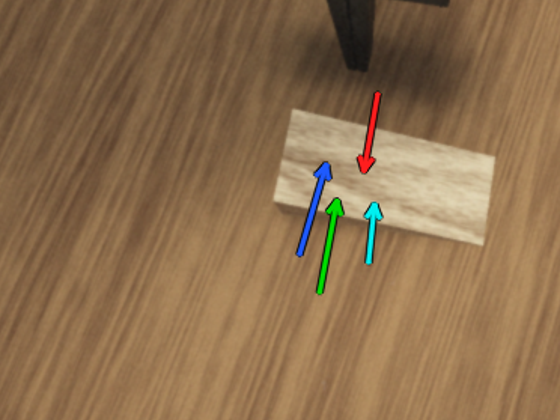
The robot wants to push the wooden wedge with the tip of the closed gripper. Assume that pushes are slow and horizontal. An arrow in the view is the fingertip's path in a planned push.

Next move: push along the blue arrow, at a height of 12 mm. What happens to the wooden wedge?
It slides, and turns clockwise by about 25° (seen from above).

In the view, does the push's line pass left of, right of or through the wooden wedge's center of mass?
Left of it

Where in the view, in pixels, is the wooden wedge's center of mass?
[361, 176]

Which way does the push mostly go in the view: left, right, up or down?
up
